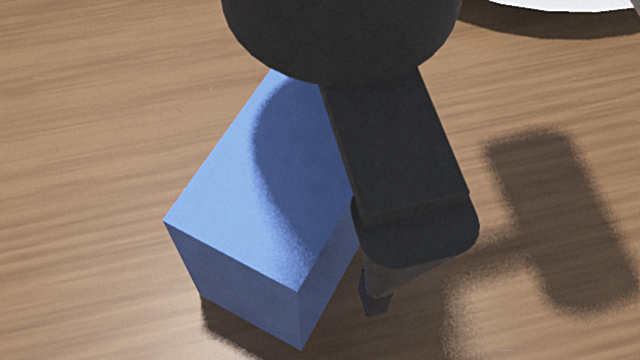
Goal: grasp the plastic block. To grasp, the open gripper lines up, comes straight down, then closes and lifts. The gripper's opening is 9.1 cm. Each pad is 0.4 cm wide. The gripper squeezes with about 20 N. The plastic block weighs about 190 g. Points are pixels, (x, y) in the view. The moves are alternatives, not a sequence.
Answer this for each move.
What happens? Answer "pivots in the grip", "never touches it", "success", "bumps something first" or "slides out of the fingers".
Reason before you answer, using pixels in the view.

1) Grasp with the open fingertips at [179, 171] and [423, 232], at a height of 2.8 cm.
Way in: clear.
The fingers overlap it by 4.0 cm from their tips.
Width at the pads: 4.5 cm
Once gripped, the pads press on it about 10° from head-on.
Weight: about 190 g
Center of mass: [294, 206], 0.6 cm horizontally from the middle of where it's gripped
The pads can hold that.
Answer: success

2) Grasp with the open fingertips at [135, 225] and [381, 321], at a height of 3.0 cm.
Way in: clear.
The fingers overlap it by 3.9 cm from their tips.
Width at the pads: 4.4 cm
Once gripped, the pads press on it about 5° from head-on.
Weight: about 190 g
Center of mass: [294, 206], 2.5 cm horizontally from the middle of where it's gripped
The pads can hold that.
Answer: success

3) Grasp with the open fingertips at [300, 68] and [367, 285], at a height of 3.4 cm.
Way in: clear.
The fingers overlap it by 3.5 cm from their tips.
They meet a corner or a slope.
That's too steep for friction to hold.
Answer: slides out of the fingers
